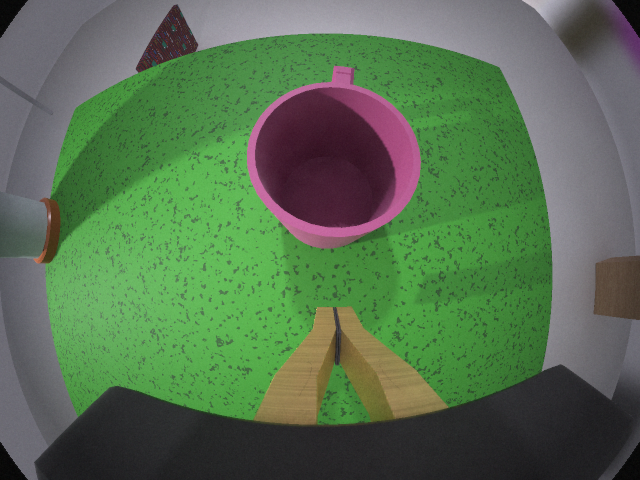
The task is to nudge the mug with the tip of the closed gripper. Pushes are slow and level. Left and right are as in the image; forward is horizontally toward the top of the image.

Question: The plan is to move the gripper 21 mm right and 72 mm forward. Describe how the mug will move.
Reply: It slides, and turns counterclockwise by about 20° (seen from above).

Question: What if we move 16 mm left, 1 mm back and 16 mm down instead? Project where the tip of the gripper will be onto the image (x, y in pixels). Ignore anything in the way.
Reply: (307, 317)

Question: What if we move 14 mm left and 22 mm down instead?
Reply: (310, 313)
